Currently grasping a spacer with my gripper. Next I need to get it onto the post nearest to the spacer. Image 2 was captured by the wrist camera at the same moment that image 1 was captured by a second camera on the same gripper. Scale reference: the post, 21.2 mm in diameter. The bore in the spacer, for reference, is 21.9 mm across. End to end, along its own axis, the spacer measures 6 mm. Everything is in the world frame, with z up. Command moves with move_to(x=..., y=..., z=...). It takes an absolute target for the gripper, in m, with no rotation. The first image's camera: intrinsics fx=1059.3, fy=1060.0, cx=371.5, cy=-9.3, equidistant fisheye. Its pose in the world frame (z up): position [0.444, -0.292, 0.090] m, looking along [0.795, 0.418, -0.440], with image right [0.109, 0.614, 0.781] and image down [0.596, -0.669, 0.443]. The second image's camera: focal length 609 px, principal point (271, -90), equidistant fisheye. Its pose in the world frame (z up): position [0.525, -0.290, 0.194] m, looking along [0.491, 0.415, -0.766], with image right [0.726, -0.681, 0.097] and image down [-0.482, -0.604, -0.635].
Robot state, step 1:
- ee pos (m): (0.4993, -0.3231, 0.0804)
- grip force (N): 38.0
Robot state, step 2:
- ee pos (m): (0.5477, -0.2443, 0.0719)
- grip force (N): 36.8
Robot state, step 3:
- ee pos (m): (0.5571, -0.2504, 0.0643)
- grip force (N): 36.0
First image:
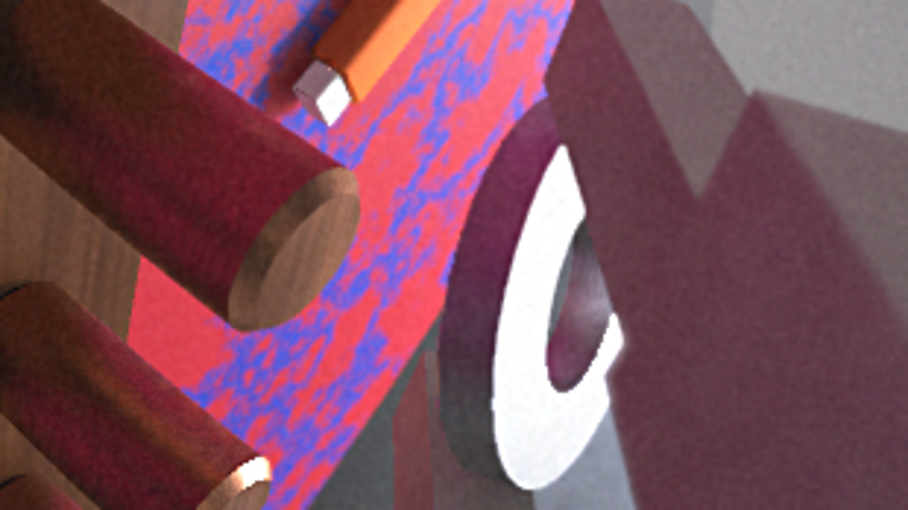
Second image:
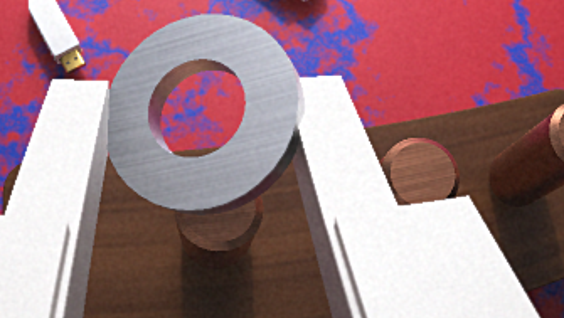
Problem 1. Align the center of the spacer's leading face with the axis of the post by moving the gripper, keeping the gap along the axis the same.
move_to(x=0.5487, y=-0.2645, z=0.0643)
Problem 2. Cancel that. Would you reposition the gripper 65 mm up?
move_to(x=0.5571, y=-0.2504, z=0.1293)
